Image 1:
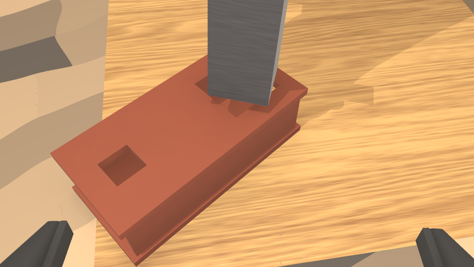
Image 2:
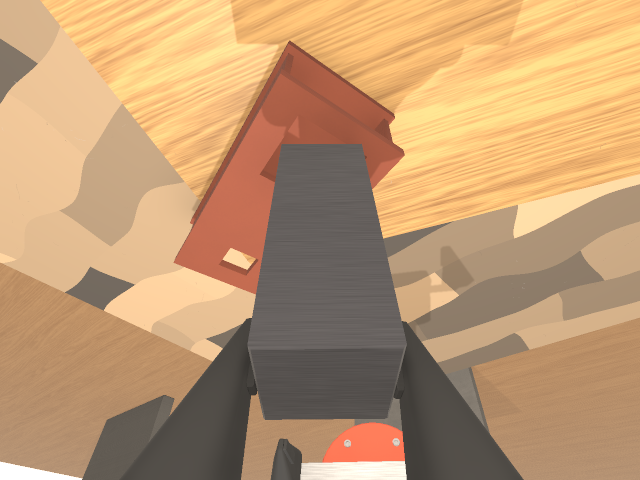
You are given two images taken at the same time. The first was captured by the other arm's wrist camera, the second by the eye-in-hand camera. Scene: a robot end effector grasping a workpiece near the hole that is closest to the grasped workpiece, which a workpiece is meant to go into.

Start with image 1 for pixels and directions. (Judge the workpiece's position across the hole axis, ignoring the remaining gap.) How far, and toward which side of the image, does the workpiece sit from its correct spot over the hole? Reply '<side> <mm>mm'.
right 4.0mm
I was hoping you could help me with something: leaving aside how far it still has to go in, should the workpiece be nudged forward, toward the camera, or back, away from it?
back
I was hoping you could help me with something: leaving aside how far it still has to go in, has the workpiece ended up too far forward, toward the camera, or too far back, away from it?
forward
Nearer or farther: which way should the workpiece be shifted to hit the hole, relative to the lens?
Farther
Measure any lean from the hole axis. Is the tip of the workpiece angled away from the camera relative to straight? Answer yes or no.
no
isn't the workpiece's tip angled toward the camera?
yes
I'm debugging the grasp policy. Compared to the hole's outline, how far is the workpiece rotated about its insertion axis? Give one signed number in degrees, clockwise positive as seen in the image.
-34°
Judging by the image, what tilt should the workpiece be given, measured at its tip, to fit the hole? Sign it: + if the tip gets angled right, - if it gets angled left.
3°
